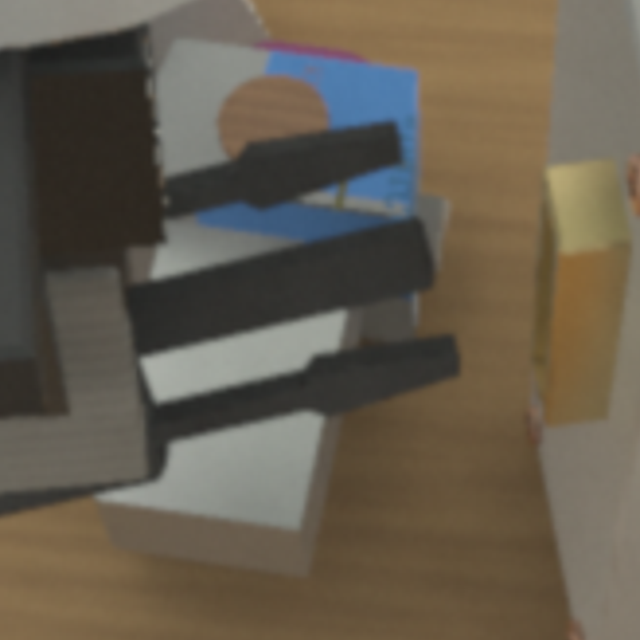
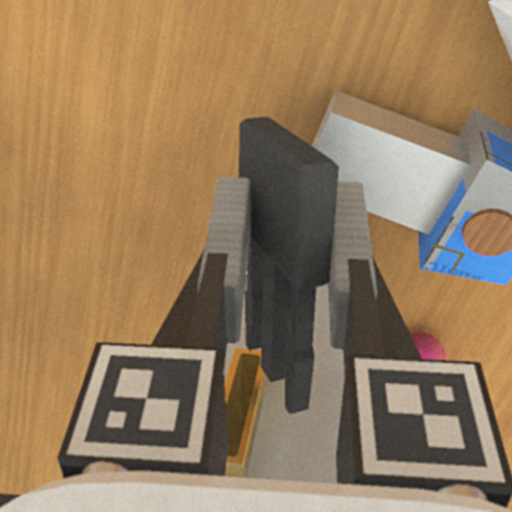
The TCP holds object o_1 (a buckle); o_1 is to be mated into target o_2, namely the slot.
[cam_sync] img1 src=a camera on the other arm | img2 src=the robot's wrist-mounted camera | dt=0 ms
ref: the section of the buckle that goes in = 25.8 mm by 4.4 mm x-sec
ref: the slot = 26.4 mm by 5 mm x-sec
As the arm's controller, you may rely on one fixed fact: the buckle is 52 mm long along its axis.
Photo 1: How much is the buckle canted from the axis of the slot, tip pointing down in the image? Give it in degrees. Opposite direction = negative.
-5
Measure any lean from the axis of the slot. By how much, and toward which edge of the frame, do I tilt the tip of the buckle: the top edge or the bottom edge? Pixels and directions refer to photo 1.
5° toward the bottom edge
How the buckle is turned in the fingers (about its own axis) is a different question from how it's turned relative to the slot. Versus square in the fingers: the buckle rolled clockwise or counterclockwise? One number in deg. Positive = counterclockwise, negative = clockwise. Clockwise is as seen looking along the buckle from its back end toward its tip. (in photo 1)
26
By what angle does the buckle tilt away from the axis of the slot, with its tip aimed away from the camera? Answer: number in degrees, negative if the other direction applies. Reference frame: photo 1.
-9
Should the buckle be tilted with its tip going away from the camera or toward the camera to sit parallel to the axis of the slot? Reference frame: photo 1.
Away
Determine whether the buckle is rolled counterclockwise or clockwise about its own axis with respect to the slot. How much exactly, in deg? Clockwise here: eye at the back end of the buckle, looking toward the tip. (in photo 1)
Counterclockwise, 34°
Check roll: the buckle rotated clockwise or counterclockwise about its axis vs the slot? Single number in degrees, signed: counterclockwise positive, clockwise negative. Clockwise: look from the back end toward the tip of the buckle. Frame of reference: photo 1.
34
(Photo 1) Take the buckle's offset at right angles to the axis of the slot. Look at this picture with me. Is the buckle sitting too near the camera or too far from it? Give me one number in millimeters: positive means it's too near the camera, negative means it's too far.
-4.9 mm
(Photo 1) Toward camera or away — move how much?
4.9 mm toward the camera.
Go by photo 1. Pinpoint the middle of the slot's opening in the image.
(543, 307)
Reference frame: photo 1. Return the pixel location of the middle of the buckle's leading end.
(429, 251)
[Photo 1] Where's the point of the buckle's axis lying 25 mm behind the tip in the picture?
(157, 316)
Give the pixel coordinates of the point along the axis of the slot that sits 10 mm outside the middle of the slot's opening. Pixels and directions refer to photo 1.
(428, 324)
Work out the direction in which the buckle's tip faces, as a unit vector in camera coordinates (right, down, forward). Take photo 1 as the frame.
[0.97, -0.21, -0.12]
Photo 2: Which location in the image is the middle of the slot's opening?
(238, 400)
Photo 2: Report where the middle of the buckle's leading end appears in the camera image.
(274, 374)
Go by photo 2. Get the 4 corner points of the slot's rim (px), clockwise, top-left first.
(240, 352), (261, 355), (236, 457), (212, 453)
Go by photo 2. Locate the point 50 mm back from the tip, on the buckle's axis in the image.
(284, 147)
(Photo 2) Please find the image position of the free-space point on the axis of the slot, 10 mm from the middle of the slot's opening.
(237, 367)
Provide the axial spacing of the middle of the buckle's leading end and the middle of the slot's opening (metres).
0.0086 m
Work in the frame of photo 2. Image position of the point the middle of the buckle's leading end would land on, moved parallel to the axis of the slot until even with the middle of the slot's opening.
(275, 402)
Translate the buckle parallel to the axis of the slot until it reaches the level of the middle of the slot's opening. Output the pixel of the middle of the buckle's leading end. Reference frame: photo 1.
(526, 237)
